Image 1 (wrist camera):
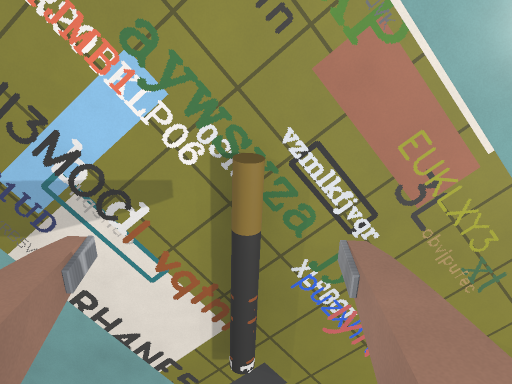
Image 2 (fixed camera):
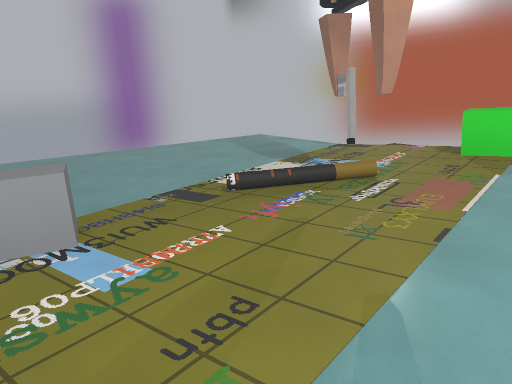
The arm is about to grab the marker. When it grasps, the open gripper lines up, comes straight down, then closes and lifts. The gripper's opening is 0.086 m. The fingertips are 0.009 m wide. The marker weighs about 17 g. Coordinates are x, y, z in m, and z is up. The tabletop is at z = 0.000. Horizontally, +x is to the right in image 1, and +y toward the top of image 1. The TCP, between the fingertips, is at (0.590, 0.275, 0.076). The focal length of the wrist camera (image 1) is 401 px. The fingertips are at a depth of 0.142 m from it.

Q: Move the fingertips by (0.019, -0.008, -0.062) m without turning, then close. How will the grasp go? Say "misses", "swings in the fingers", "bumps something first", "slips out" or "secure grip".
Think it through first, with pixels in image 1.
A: Open fingertips: (181, 192) and (352, 195)
Their height above the table: 0.013 m
Way in: clear.
The fingers overlap it by 0.003 m from their tips.
They meet a corner or a slope.
That's too steep for friction to hold.
Answer: slips out

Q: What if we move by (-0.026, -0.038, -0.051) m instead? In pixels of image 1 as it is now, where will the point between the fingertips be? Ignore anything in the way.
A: (178, 257)

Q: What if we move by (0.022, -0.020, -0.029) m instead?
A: (276, 250)
